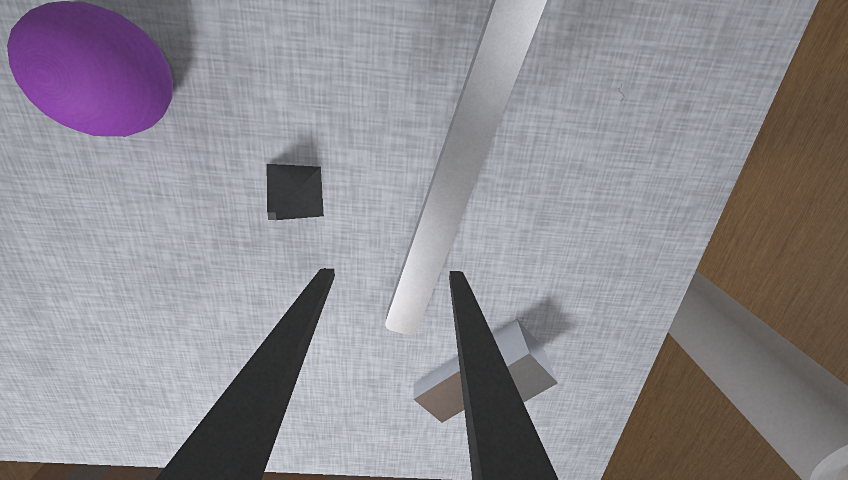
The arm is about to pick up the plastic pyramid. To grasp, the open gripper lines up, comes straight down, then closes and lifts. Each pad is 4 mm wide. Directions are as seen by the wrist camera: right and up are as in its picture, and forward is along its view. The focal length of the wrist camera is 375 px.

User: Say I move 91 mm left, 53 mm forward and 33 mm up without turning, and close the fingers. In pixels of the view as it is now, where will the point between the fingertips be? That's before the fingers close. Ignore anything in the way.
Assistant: (238, 205)

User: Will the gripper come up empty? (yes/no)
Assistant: yes
